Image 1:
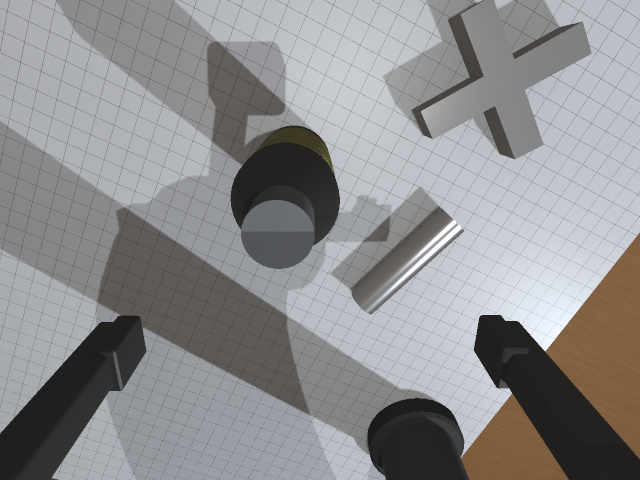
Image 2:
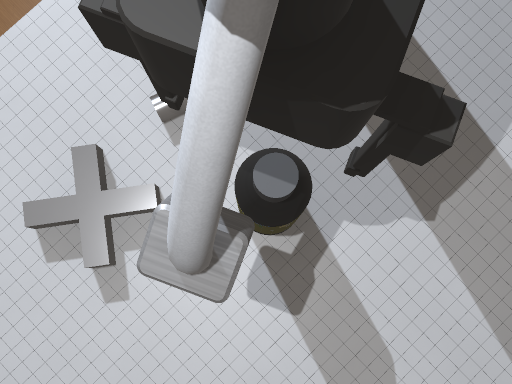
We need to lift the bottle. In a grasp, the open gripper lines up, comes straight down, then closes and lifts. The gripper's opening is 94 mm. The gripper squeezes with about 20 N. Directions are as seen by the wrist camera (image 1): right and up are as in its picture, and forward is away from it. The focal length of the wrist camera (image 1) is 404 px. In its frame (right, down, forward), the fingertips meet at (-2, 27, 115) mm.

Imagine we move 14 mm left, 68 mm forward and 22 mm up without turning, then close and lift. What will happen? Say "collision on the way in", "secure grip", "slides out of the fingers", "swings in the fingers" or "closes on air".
slides out of the fingers

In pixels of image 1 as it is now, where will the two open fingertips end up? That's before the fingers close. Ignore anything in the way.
(177, 250) and (386, 250)

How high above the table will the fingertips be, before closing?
134 mm
